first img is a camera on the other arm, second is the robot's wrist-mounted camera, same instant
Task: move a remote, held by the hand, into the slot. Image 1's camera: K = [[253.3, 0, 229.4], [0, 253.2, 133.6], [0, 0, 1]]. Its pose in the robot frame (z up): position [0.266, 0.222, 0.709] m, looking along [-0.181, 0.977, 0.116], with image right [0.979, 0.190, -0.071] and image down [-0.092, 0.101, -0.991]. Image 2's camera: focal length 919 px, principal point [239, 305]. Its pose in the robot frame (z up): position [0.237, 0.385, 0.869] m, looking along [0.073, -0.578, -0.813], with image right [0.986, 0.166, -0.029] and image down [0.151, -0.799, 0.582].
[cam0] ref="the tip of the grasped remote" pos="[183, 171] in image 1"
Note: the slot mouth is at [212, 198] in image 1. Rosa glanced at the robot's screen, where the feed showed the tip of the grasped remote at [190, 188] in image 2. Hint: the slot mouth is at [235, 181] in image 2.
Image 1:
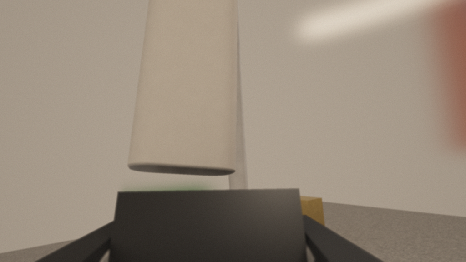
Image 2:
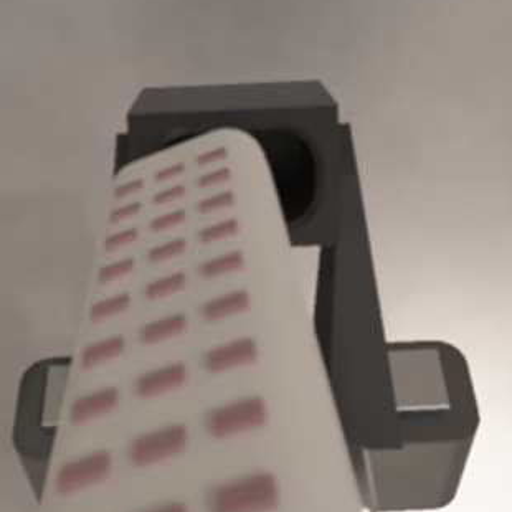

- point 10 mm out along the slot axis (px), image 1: [212, 164]
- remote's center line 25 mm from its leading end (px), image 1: [188, 95]
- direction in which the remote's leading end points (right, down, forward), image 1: [-0.02, 0.96, -0.28]
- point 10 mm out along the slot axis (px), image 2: [236, 193]
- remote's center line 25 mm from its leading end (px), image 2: [191, 235]
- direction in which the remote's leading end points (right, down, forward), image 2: [-0.06, -0.44, 0.90]
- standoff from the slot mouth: 8.4 mm
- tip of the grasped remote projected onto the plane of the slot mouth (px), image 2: [191, 179]
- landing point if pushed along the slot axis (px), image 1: [181, 199]

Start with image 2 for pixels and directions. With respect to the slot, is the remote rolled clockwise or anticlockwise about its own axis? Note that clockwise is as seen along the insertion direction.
anticlockwise

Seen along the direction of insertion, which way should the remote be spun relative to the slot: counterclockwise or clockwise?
It should be spun clockwise.

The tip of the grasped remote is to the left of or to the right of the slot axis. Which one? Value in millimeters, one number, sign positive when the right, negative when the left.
-9.0

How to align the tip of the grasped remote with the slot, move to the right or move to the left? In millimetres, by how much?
9.0 mm right

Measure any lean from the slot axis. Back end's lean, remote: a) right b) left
a

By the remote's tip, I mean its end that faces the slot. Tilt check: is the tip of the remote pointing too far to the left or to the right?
left

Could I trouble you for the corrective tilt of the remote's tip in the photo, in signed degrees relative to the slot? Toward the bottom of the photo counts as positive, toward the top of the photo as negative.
+5°

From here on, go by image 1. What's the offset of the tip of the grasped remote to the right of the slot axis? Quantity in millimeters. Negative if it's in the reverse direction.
-8.9

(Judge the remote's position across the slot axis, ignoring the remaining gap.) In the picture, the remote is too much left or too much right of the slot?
Too much left
